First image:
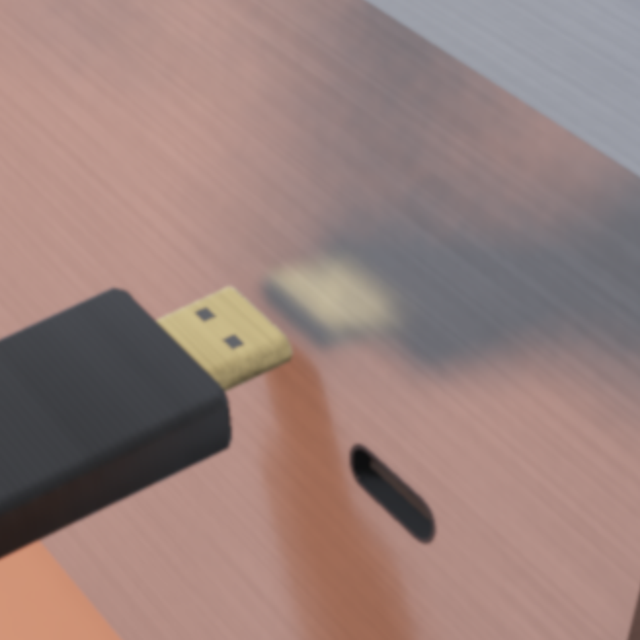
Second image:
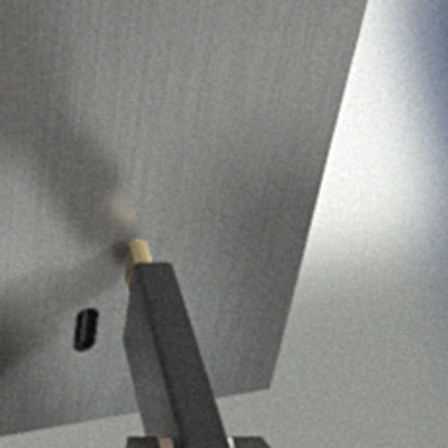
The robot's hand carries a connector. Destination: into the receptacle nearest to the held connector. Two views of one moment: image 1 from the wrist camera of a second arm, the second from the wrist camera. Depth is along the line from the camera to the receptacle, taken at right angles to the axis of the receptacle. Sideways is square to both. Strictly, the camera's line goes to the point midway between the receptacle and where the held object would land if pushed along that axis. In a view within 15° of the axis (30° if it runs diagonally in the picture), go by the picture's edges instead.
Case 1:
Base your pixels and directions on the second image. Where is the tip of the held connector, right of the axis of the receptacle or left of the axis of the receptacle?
right
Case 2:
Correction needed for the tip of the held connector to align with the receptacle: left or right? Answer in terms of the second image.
left
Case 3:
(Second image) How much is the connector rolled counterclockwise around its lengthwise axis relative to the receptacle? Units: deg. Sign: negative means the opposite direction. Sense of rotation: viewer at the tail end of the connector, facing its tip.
-1
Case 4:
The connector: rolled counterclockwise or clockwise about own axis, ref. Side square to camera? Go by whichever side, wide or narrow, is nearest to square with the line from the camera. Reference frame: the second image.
clockwise
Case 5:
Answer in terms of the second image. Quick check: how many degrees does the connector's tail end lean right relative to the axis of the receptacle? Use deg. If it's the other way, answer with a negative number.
-9
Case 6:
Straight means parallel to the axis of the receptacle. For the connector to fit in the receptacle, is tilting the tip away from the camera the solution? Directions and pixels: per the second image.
No
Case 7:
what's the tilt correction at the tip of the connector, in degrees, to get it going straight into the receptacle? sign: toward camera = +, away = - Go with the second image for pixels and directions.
+5°
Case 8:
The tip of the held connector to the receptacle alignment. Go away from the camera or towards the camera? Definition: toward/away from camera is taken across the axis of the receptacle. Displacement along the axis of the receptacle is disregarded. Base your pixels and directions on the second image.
away
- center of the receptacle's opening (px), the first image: [391, 492]
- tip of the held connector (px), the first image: [260, 322]
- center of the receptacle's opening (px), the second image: [85, 329]
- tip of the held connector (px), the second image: [135, 260]
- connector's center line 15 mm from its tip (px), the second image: [160, 351]
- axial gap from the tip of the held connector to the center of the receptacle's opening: 1.3 mm
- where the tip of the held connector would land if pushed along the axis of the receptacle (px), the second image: [131, 253]
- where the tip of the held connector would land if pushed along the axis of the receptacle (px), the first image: [276, 317]
